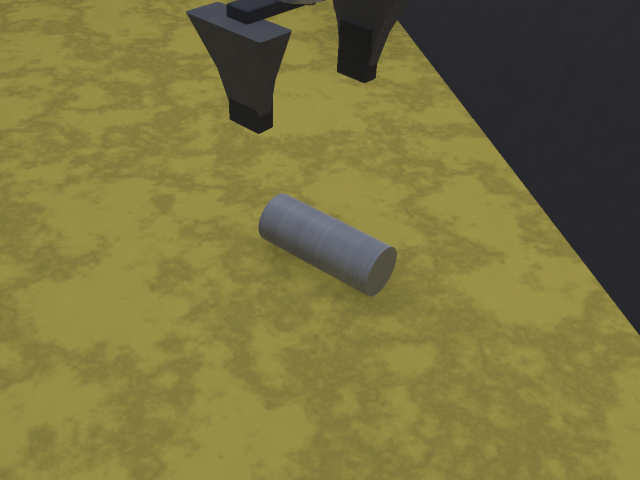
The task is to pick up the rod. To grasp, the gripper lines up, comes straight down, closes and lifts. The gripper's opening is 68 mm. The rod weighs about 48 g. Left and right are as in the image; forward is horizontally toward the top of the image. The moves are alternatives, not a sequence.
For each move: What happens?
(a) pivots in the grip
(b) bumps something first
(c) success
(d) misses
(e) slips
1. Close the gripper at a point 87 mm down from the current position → c
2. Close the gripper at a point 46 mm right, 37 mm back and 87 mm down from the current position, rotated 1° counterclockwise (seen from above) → c
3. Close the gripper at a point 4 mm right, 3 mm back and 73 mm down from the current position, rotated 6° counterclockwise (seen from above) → e
